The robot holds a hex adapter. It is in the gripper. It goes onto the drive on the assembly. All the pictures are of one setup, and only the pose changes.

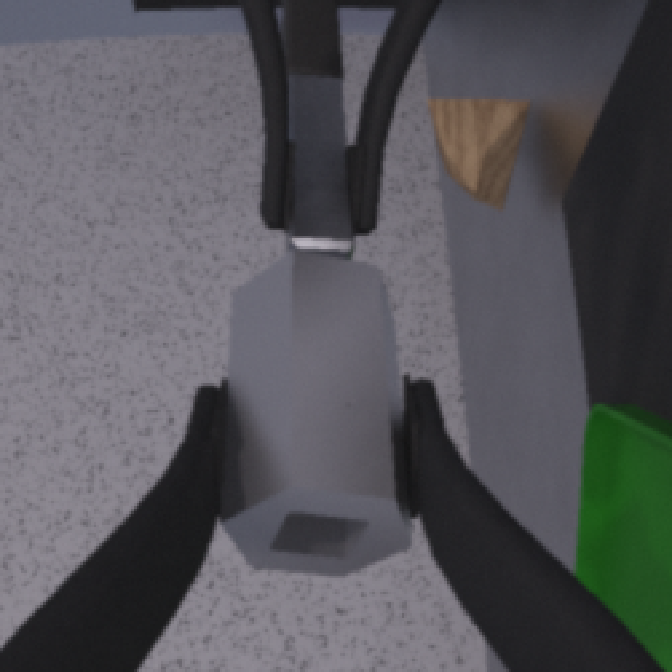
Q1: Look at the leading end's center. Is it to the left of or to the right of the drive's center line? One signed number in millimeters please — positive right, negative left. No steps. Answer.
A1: -1.2
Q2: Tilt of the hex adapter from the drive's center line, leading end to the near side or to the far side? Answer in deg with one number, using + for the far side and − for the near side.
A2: 2
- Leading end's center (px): (315, 306)

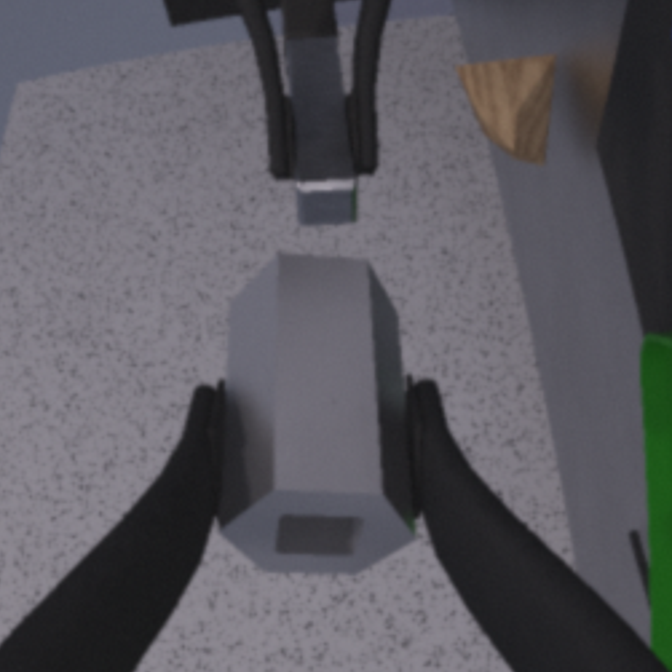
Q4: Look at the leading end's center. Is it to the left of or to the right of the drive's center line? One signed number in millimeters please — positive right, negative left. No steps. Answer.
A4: -4.4
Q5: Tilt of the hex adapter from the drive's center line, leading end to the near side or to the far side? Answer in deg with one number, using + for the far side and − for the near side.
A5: 2
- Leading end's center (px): (314, 306)

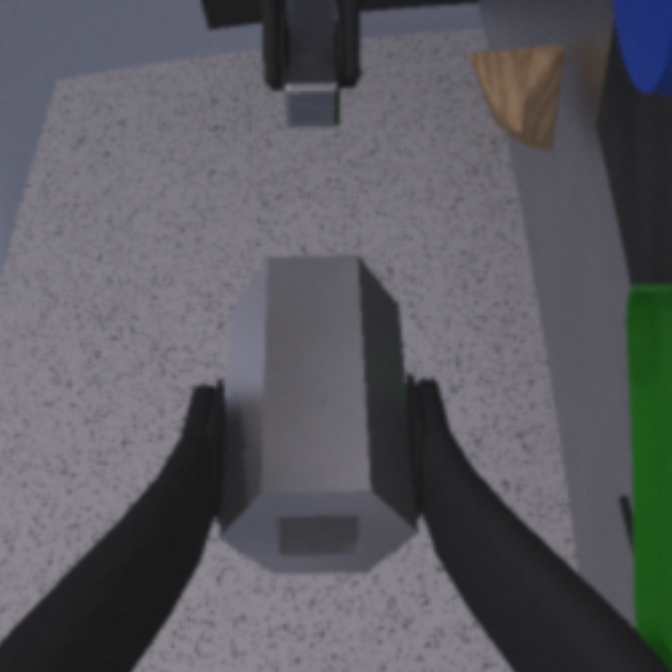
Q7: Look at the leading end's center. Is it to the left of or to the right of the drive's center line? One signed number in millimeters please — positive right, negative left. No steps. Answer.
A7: 0.0
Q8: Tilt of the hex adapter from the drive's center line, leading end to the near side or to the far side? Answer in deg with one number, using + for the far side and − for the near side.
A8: 0
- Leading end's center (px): (314, 306)

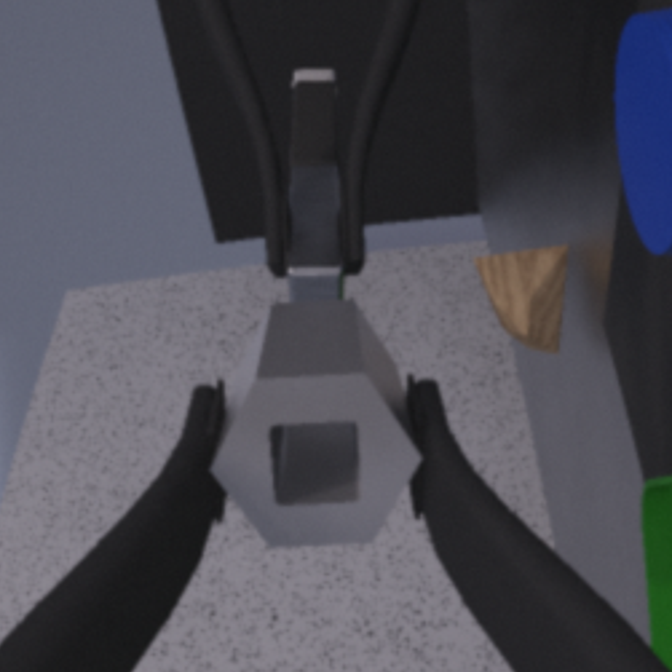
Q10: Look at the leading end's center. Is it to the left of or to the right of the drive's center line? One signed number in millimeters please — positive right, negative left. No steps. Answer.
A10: -0.1
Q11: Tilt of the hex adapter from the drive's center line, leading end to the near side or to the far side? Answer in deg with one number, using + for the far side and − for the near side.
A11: 21
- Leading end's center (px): (316, 368)

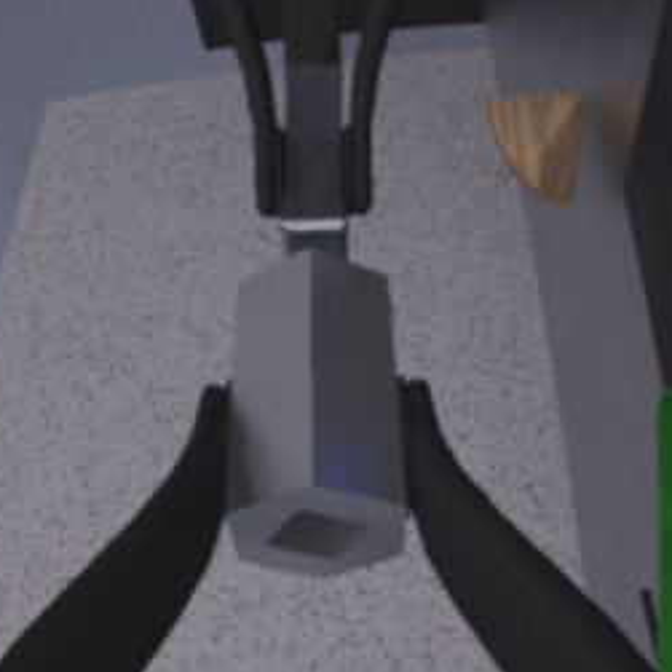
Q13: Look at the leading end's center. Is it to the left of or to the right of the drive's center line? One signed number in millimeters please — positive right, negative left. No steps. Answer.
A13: -0.2
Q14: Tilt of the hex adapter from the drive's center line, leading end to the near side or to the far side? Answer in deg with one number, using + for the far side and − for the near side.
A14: 0
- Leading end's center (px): (314, 306)

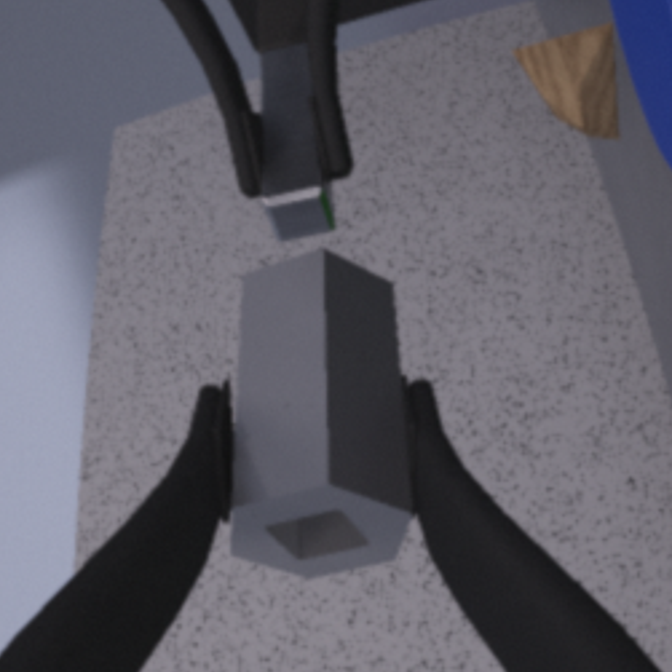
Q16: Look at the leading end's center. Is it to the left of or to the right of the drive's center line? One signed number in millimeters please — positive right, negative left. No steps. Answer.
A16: 1.7
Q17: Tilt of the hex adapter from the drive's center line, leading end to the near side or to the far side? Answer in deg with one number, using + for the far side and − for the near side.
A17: 0
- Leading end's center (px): (314, 306)

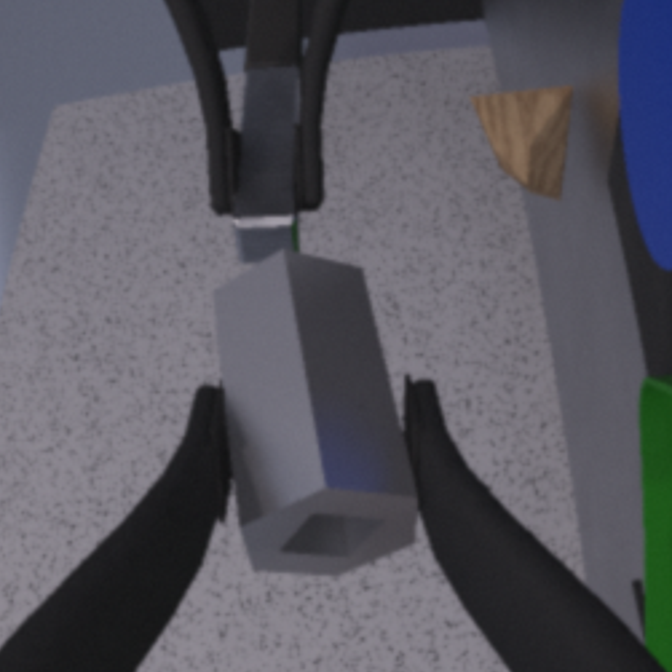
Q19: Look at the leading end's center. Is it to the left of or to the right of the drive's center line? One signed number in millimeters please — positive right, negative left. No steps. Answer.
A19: 4.9
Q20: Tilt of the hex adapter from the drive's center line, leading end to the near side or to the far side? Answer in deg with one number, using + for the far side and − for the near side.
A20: -1
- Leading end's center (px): (291, 306)
